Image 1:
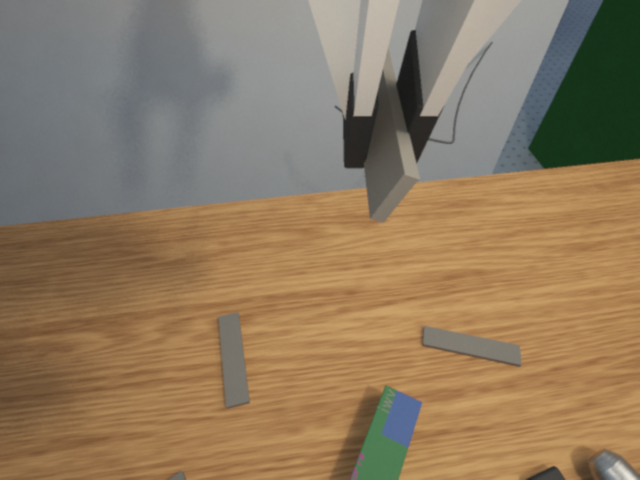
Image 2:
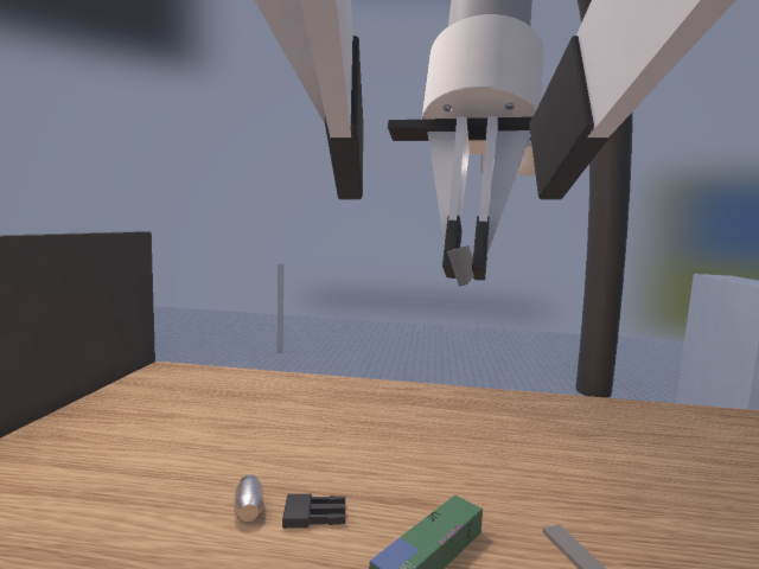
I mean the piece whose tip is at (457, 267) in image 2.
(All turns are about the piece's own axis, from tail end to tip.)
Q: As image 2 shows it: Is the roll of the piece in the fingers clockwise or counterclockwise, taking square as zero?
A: counterclockwise
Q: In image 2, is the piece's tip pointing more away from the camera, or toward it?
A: toward
